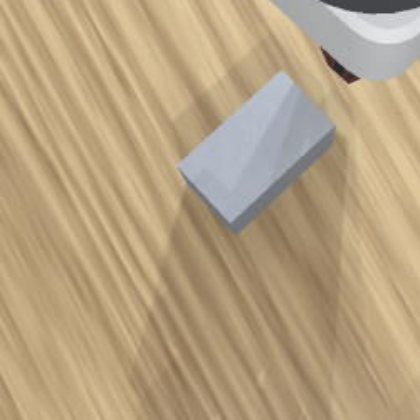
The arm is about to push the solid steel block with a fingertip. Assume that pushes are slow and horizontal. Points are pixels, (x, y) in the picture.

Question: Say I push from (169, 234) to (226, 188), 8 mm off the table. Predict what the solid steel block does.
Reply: It slides along with almost no turn.
